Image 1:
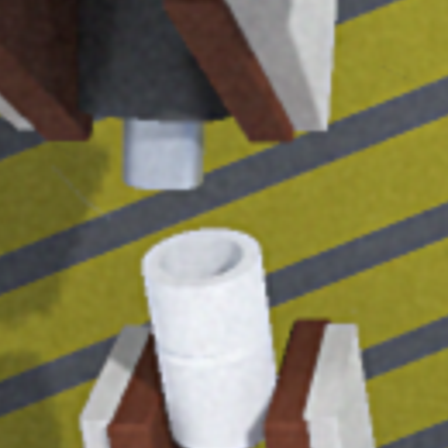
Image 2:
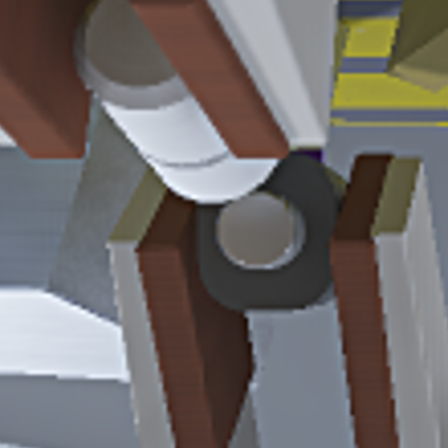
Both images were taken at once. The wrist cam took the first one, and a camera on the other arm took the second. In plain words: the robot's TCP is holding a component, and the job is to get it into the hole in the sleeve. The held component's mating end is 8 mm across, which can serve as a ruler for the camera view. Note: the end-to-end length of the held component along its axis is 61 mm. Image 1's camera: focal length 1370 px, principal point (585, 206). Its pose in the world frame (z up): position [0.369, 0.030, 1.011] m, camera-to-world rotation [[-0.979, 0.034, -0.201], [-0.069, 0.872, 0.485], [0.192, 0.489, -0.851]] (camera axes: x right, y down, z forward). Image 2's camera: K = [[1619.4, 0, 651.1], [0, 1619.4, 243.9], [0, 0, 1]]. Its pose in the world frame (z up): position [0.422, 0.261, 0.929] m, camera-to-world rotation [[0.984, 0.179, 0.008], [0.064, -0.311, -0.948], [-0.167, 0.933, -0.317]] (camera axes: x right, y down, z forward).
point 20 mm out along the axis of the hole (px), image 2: (264, 208)
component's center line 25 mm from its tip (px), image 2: (289, 234)
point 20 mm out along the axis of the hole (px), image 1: (176, 92)
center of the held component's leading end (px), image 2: (255, 229)
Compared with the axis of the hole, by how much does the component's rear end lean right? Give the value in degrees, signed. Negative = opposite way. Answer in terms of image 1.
10
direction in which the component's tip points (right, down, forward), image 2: [0.08, -0.01, -1.00]
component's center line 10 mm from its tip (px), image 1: (165, 86)
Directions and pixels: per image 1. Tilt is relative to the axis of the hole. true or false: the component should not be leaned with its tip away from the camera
false
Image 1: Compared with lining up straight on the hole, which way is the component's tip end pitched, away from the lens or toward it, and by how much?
Toward the lens, 15°
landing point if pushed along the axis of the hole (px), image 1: (179, 282)
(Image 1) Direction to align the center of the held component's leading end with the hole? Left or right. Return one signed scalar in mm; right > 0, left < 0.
3
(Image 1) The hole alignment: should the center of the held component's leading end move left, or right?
right
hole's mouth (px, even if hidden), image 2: (217, 140)
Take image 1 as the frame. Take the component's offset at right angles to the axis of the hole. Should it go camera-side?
No.
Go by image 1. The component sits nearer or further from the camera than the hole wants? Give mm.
Nearer, 4 mm.
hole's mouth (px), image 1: (201, 257)
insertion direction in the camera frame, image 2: [0.00, -0.31, -0.95]
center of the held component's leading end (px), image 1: (163, 182)
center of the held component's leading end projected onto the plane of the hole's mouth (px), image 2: (226, 189)
